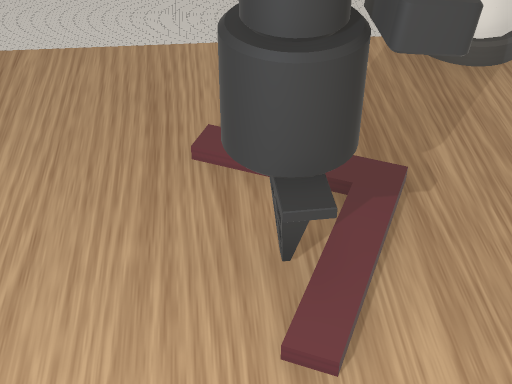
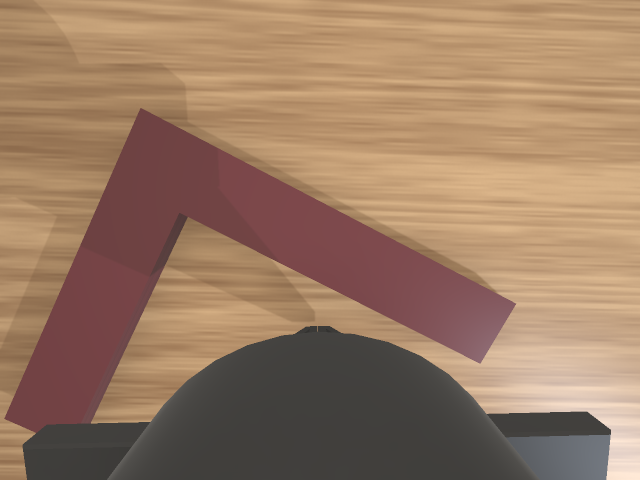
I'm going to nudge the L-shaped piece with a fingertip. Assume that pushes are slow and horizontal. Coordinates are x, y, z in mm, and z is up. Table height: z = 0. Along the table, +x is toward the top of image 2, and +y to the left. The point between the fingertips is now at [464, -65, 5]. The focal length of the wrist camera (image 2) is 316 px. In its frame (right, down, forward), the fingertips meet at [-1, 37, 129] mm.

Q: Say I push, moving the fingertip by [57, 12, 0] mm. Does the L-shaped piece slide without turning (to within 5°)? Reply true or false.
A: false

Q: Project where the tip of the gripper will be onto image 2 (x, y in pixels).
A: [287, 189]

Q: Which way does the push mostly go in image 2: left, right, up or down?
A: up

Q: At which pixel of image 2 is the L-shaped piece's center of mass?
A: [229, 270]
